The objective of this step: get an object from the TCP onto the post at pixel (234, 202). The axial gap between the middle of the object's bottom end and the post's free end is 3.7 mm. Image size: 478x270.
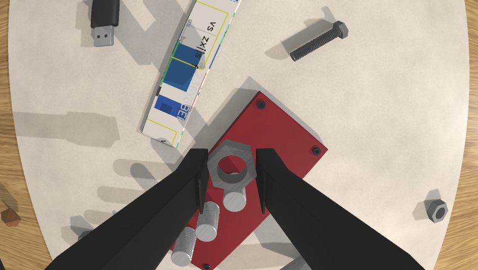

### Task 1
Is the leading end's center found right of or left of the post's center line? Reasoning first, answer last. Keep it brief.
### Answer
Leading end at [232, 161], post at [234, 202]
Gap along the axis ≈ 3.7 mm
Pushed straight on, it lands at [232, 159]
Its miss has a component of 3.7 px left
Scale that way ≈ 2.08 px/mm
Offset = 3.7 / 2.08 = 1.8 mm
Final answer: left

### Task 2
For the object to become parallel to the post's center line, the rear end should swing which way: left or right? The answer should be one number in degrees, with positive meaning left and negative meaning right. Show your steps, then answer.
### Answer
Leading end at [232, 161]
10 mm back along its center line: [231, 169]
If it were straight, that would be at [231, 168]
The difference has a component of 0.2 px right
At about 2.38 px/mm, that's 0.2 / 2.38 = 0.1 mm
Its rear end leans asin(0.1 / 10) = 1° that way, so its leading end points left
Final answer: 1

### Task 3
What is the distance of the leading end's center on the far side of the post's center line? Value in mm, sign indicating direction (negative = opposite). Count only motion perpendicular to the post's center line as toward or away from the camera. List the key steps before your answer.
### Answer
Leading end at [232, 161], post at [234, 202]
Gap along the axis ≈ 3.7 mm
Pushed straight on, it lands at [232, 159]
Its miss has a component of 42.9 px toward the camera
Scale that way ≈ 1.92 px/mm
Offset = 42.9 / 1.92 = 22.3 mm
Final answer: -22.3

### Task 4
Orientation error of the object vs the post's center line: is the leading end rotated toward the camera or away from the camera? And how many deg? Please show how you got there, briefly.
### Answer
If it were straight, the object would be seen about 18° from end-on
It's seen about 20° from end-on
Its rear end leans 20 - 18 = 2° away from the camera, so its leading end points toward the camera
Final answer: toward, 2°

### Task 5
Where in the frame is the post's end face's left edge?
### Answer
[222, 201]

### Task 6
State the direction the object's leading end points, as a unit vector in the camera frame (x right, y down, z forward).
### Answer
[-0.01, -0.25, 0.97]

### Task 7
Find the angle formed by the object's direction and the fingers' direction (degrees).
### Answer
2°
